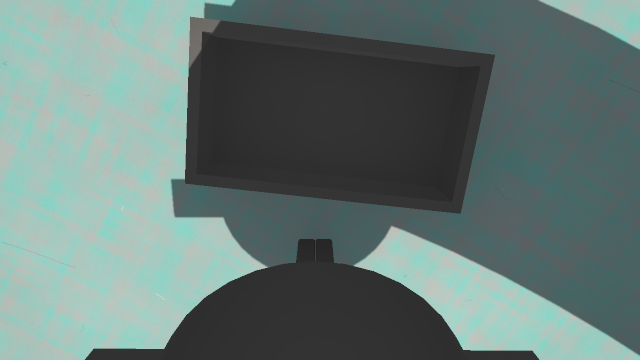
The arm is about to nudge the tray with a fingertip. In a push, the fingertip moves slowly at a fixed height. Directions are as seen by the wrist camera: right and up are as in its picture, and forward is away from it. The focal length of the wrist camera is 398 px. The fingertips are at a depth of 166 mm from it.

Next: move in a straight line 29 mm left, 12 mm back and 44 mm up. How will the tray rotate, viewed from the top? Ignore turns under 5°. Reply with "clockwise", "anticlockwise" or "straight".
clockwise

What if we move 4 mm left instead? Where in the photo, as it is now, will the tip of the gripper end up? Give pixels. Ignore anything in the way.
[305, 256]
